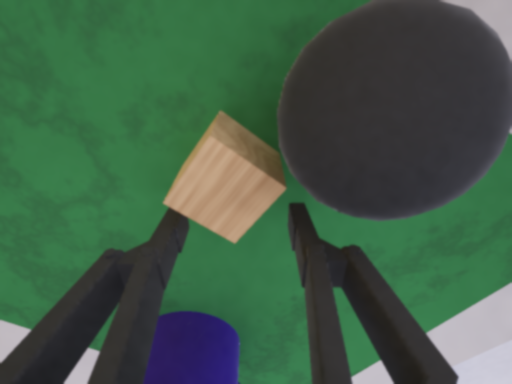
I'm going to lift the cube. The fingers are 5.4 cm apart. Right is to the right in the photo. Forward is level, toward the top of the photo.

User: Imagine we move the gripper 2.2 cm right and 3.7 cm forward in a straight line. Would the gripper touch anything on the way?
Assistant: Yes
